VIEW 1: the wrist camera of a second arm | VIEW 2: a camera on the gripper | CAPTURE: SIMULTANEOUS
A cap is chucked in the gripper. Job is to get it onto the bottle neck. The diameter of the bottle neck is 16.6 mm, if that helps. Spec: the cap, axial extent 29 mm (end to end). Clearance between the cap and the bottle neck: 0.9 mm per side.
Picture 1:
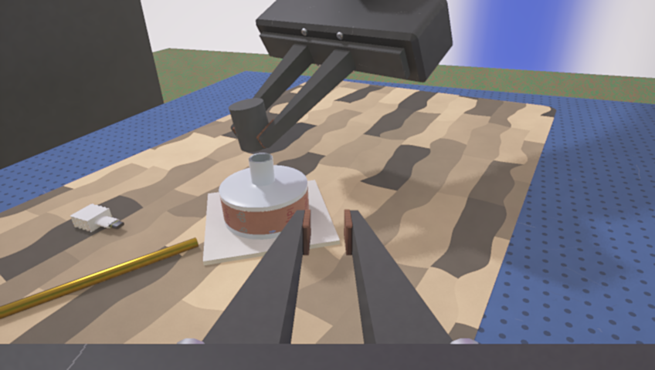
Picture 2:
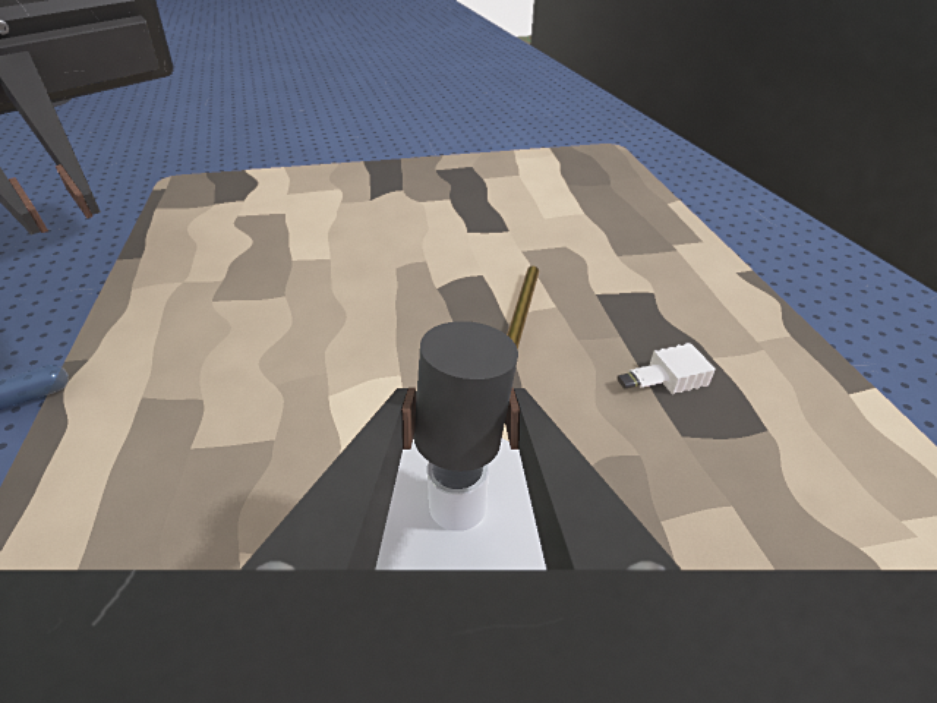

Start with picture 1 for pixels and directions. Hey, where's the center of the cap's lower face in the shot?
(257,145)

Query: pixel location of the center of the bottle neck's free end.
(260,157)

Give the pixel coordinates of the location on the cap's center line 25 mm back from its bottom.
(247,109)

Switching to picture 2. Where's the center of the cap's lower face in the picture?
(457,438)

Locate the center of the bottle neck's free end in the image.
(457,467)

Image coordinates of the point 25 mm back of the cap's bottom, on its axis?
(467,361)

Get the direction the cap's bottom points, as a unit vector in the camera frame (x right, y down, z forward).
[-0.10, 0.80, 0.59]

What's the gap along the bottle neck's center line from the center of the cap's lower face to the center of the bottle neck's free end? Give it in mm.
10 mm

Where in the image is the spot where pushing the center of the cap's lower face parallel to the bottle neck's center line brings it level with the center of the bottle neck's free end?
(457,462)

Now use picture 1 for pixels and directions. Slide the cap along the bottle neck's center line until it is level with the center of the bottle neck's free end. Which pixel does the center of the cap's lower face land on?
(258,158)

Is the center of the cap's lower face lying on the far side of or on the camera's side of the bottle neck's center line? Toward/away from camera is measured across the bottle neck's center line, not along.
camera's side

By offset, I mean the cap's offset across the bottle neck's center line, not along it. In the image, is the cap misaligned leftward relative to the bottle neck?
Yes

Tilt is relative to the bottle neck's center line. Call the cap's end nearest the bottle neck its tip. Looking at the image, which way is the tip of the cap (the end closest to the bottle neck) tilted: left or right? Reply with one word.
right

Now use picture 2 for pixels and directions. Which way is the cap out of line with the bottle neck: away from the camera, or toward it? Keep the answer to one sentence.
It is out of line away from the camera.

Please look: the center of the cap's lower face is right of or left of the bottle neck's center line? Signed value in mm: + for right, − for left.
0
